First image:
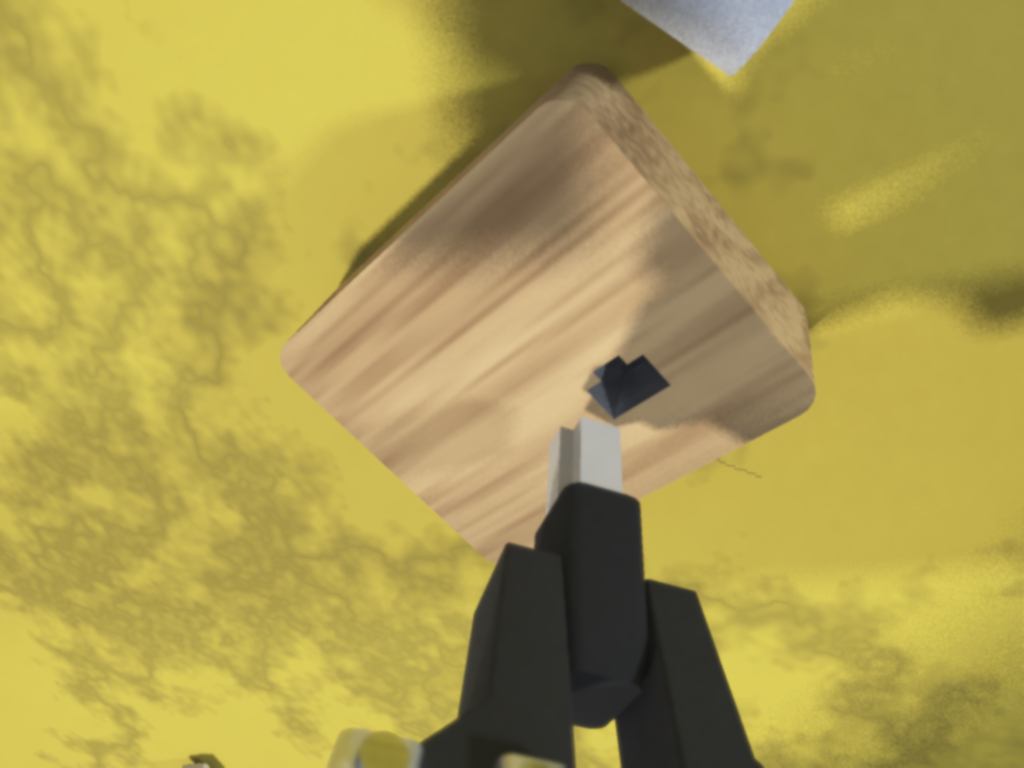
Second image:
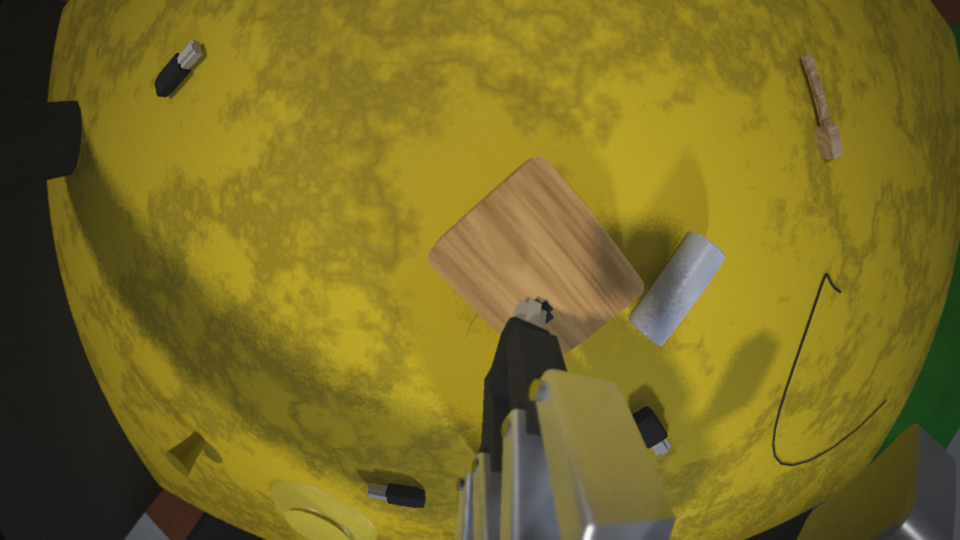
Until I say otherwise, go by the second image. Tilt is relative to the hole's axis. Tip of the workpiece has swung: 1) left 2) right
2
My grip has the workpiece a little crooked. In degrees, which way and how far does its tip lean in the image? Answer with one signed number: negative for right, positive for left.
-12°
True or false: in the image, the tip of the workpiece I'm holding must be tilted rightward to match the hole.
False
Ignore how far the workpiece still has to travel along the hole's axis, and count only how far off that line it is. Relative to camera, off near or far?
Near
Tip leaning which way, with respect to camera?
Toward the camera.
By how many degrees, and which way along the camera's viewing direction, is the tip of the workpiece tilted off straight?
7° toward the camera
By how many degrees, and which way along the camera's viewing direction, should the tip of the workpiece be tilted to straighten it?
7° away from the camera
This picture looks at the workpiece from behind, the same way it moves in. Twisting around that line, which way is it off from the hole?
Counterclockwise.
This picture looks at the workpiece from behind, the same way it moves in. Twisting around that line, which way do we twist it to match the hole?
Clockwise.
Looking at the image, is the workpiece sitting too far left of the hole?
Yes
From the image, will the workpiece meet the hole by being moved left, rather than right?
No
